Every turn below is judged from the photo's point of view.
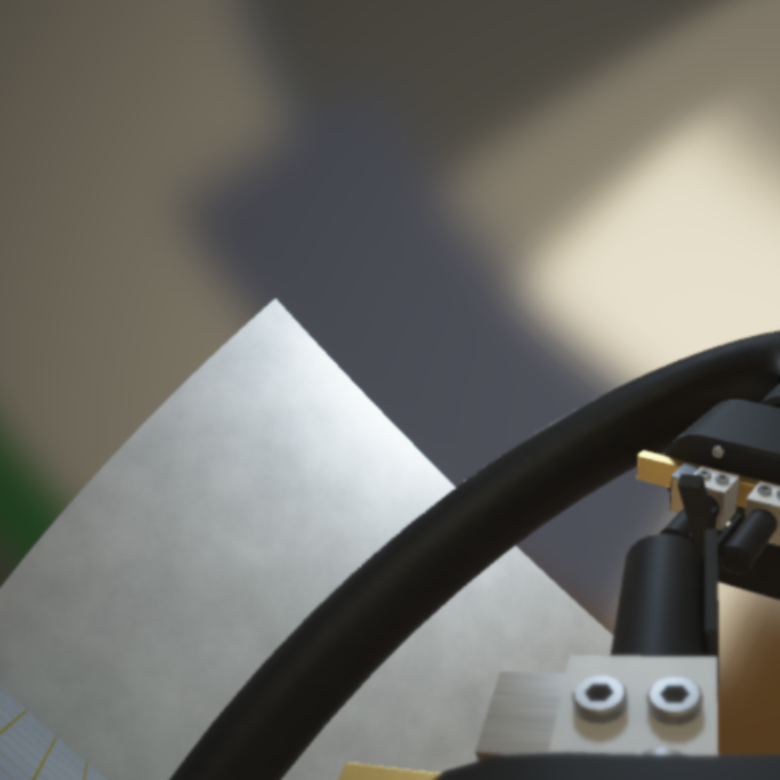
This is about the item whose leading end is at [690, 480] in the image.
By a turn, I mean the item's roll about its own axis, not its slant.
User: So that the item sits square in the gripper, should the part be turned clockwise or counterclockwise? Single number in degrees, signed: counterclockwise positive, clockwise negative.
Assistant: -10
